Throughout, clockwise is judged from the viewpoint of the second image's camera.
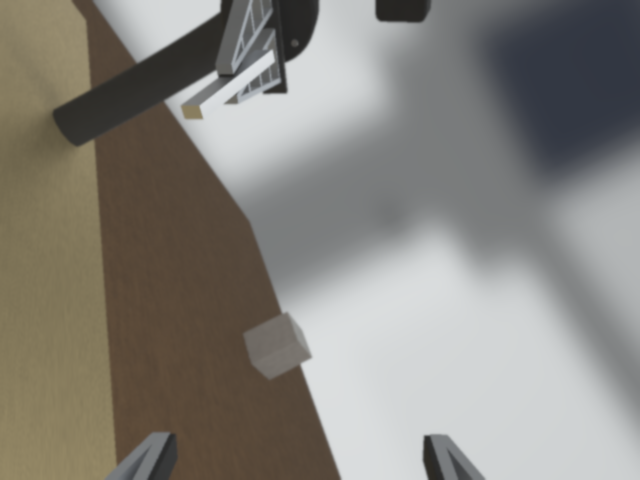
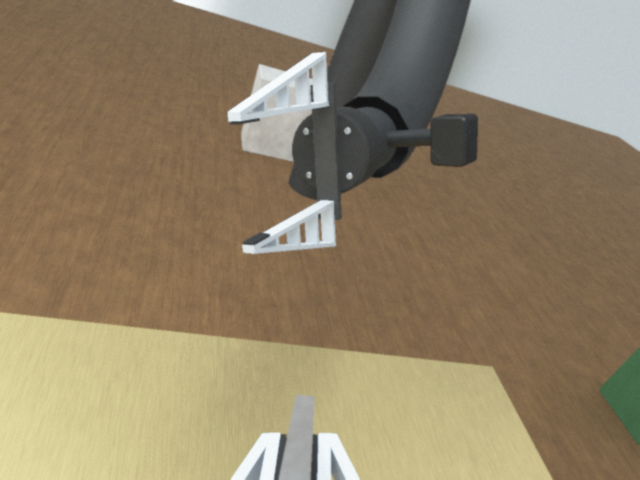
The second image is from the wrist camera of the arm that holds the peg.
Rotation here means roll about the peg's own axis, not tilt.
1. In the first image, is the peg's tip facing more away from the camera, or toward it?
Toward

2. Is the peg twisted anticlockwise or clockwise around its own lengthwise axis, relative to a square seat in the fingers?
Clockwise
